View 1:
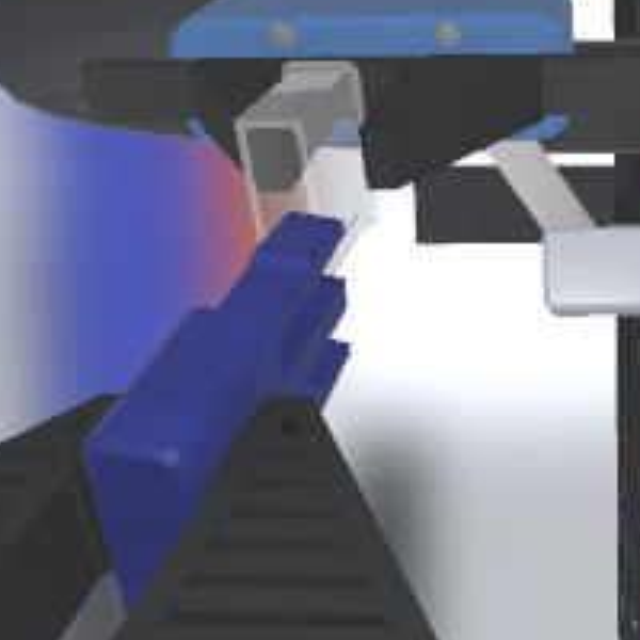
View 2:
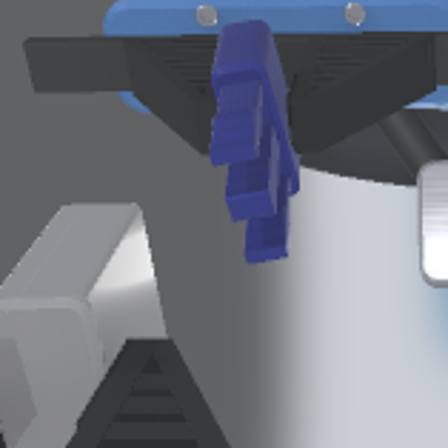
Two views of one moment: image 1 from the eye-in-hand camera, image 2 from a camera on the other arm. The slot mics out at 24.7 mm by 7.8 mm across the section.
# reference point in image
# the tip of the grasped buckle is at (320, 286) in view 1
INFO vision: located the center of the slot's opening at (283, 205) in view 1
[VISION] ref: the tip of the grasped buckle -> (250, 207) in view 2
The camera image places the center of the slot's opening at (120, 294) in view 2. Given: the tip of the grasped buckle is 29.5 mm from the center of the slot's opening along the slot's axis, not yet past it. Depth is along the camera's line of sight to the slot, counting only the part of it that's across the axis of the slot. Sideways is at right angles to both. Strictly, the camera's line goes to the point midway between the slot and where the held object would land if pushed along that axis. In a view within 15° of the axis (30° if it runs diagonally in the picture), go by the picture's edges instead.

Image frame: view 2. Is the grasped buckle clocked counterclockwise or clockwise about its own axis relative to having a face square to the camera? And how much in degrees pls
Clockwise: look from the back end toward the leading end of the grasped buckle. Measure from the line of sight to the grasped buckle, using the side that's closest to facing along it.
21 degrees clockwise
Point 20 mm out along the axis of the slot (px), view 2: (152, 234)
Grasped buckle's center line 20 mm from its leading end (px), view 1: (264, 375)
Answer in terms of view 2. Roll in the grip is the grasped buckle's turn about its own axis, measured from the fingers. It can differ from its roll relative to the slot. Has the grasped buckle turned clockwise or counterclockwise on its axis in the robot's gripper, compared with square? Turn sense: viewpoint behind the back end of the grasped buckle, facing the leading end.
Clockwise
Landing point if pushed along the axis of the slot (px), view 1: (372, 206)
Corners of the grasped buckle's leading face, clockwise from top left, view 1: (287, 210), (344, 219), (350, 356), (298, 347)
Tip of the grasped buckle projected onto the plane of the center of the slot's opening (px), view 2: (220, 290)
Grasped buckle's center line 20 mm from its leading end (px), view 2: (255, 152)
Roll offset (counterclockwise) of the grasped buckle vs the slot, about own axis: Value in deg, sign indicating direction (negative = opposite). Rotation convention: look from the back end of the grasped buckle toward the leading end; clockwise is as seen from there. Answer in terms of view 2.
-8
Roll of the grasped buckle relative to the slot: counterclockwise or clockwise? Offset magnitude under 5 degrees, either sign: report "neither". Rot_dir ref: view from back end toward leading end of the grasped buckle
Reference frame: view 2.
Clockwise
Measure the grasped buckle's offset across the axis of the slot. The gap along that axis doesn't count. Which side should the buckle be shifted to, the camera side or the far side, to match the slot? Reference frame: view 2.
The far side, 6.9 mm.
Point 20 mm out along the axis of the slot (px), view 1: (241, 256)
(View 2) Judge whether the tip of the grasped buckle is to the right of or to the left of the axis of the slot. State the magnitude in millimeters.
12.1 mm right
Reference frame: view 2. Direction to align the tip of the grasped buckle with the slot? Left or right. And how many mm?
12.1 mm left
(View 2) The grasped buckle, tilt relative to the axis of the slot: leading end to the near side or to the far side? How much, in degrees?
4 degrees to the far side
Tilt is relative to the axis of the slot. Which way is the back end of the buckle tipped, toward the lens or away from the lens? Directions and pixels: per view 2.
Toward the lens
